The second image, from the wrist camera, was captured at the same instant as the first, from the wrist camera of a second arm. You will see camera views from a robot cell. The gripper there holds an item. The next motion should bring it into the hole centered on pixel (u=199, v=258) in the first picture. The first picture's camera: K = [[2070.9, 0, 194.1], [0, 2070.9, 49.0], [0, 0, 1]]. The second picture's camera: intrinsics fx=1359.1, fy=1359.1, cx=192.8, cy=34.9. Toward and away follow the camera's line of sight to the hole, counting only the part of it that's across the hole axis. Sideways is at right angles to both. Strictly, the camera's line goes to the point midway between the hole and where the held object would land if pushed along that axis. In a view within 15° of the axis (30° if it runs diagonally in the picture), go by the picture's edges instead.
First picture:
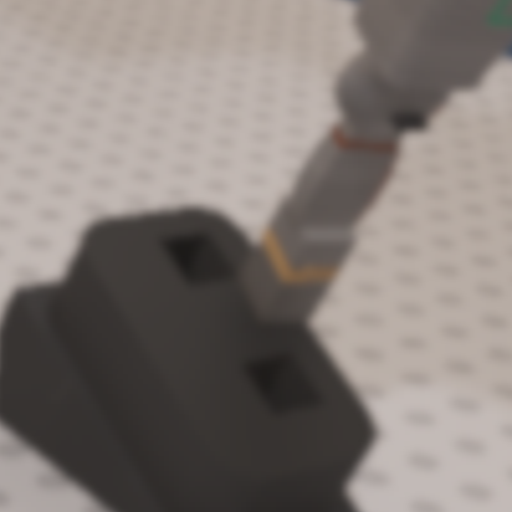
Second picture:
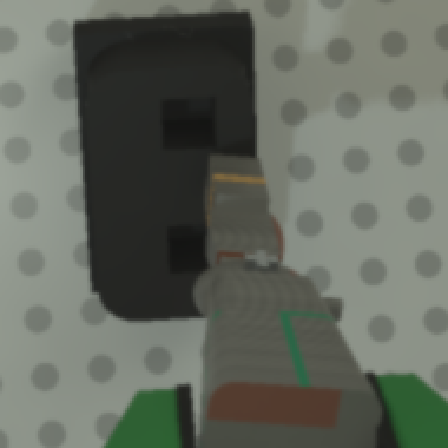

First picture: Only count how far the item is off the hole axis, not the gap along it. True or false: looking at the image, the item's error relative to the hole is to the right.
True
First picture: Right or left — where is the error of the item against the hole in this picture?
Right
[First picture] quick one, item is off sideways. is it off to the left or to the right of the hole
to the right
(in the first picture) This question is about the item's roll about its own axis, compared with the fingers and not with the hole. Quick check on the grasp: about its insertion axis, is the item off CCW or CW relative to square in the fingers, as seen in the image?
CW
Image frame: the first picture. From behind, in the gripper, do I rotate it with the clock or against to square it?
against
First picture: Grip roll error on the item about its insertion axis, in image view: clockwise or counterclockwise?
clockwise
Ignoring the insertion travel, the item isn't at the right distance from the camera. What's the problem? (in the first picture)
It's too close to the camera.
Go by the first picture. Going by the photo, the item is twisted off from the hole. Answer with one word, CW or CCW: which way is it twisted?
CW
